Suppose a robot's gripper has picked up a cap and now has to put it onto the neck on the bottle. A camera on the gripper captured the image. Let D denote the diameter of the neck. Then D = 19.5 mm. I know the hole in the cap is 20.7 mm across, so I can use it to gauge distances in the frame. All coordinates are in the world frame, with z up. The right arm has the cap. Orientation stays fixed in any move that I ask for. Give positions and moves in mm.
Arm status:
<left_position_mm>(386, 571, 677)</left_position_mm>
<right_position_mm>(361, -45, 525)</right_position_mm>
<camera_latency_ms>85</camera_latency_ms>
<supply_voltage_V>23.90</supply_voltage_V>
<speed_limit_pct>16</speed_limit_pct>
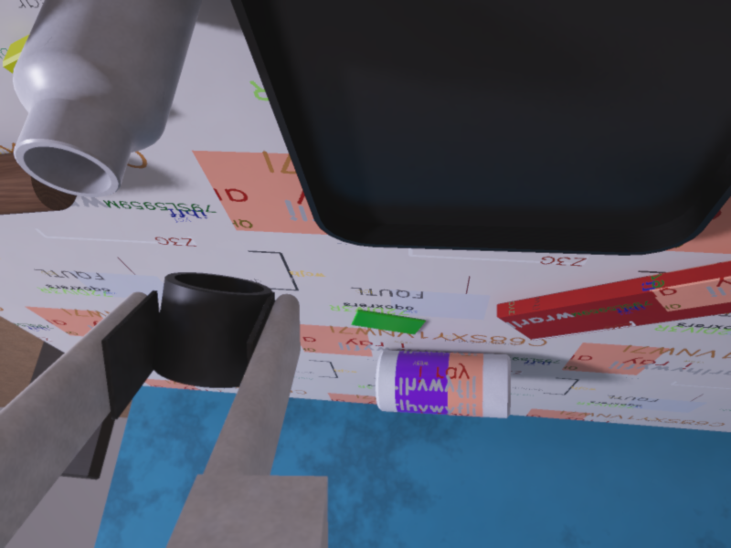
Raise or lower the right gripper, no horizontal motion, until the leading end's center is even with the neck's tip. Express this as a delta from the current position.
(0, 0, -8)
